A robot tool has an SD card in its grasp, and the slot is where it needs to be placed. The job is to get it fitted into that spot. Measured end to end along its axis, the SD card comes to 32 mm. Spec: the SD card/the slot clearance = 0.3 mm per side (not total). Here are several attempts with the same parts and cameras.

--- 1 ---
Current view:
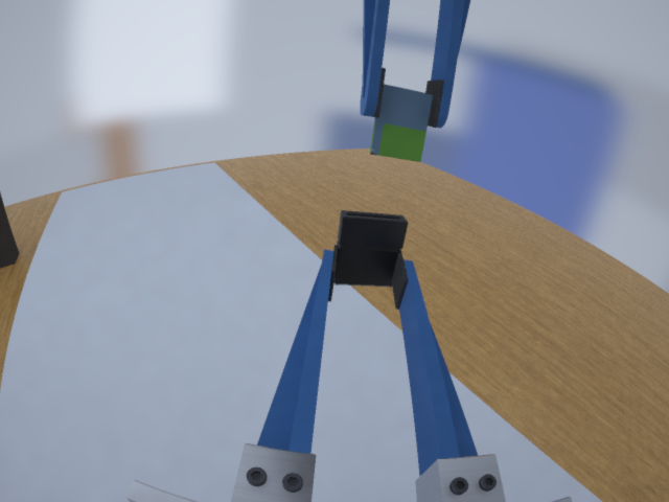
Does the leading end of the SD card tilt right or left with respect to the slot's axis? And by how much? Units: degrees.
Left, 1°
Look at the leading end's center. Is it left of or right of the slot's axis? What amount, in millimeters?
Right, 5.0 mm
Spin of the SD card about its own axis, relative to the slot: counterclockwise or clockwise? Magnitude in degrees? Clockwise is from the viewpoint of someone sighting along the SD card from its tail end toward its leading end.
0°
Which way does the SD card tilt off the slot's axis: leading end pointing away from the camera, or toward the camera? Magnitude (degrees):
Toward, 2°

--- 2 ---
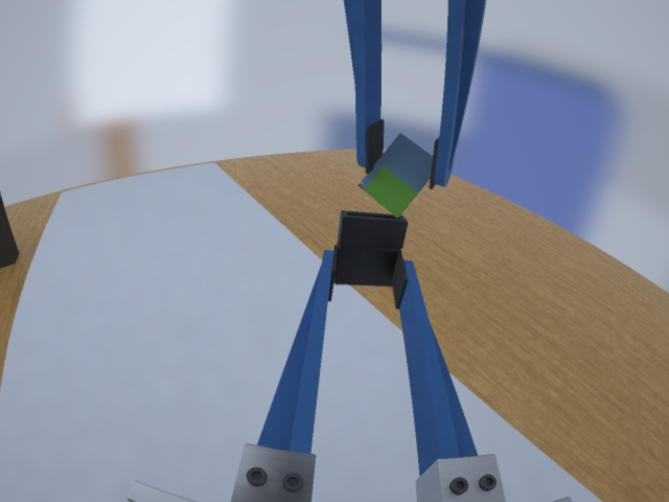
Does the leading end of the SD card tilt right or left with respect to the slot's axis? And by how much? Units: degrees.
Left, 29°
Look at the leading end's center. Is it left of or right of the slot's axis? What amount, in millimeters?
Right, 0.2 mm
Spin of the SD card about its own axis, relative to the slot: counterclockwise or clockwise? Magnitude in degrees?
Clockwise, 35°
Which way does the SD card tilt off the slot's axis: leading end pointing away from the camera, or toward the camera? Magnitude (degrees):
Toward, 15°

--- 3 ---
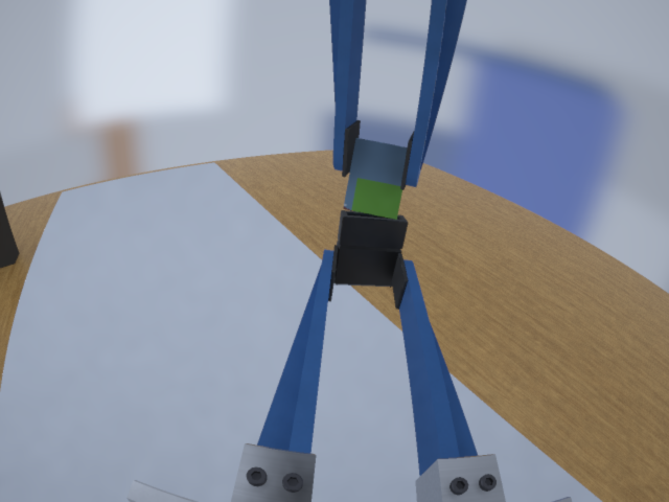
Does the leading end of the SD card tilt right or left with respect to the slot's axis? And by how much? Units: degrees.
Left, 2°
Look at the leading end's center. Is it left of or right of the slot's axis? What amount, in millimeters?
Left, 2.2 mm
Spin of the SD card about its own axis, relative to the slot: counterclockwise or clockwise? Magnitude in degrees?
Clockwise, 13°
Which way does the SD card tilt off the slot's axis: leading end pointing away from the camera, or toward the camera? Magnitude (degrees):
Toward, 16°

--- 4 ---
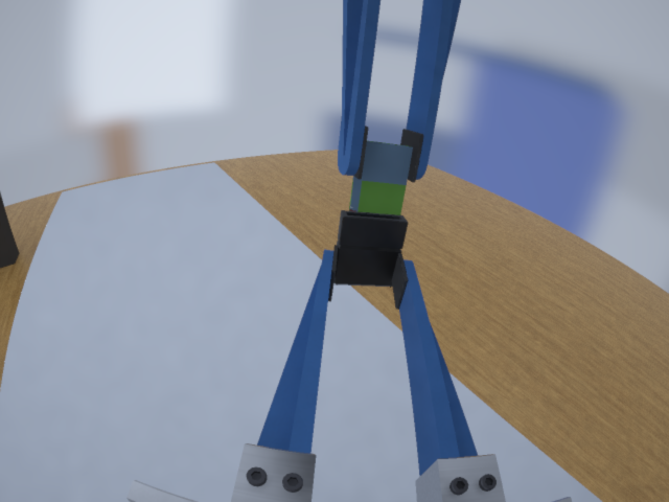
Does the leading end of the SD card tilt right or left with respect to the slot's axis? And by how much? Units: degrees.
0°
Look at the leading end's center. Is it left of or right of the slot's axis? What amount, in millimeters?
Left, 0.1 mm
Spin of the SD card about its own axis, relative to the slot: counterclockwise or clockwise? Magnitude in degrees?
0°
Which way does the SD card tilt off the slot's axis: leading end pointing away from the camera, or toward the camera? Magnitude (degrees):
0°

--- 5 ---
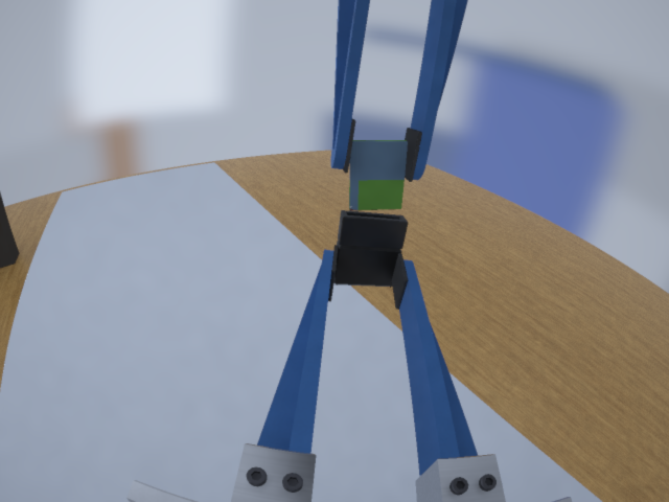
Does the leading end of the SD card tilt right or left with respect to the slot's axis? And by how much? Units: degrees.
Right, 5°
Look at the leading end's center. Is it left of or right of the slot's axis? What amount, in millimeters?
Left, 0.1 mm
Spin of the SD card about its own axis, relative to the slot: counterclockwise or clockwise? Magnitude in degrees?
0°
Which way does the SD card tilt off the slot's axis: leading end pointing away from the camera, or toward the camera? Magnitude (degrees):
Away, 8°

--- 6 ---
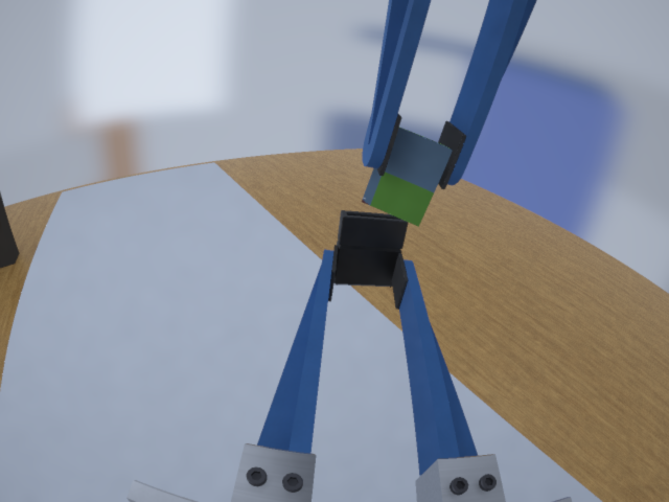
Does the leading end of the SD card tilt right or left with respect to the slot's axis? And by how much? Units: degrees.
Left, 11°
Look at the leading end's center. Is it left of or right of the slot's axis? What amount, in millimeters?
Right, 6.3 mm
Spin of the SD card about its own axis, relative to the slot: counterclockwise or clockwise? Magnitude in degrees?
Clockwise, 23°
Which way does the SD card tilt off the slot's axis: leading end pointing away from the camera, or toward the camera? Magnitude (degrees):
Away, 2°

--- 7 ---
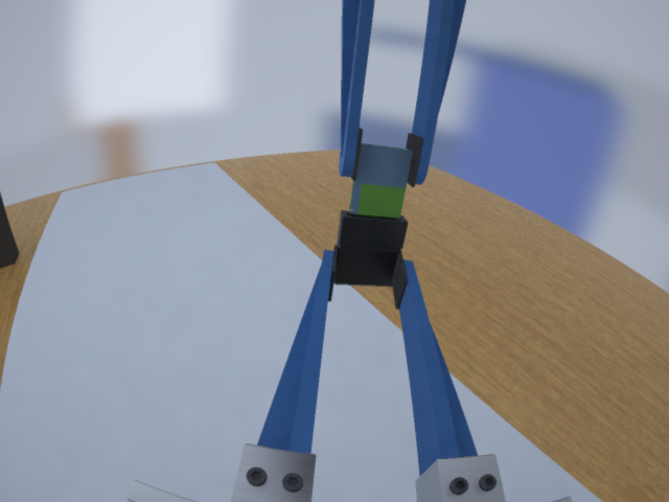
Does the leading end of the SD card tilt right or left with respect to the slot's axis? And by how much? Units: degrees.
0°
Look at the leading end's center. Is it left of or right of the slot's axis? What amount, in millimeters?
0.0 mm
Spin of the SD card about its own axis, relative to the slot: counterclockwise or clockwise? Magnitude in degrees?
0°
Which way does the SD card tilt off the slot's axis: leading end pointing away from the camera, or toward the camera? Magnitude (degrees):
0°

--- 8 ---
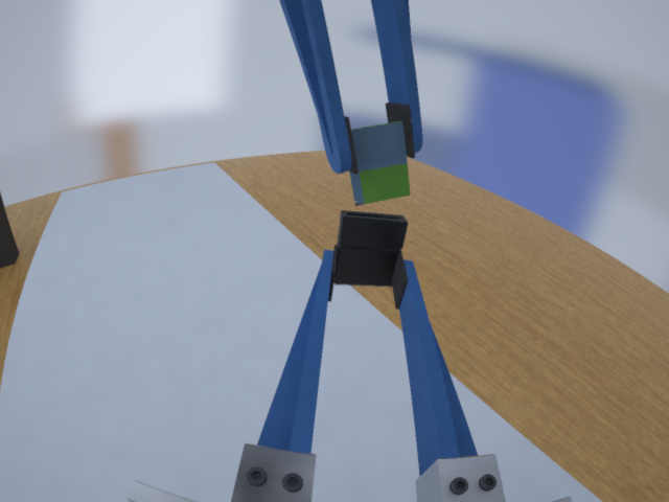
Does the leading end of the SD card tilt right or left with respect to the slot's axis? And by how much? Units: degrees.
Right, 15°
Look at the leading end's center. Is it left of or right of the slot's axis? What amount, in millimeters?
Right, 2.4 mm
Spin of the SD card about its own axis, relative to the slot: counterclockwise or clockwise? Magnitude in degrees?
Counterclockwise, 1°
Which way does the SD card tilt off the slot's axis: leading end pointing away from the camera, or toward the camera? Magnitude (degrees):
Away, 9°
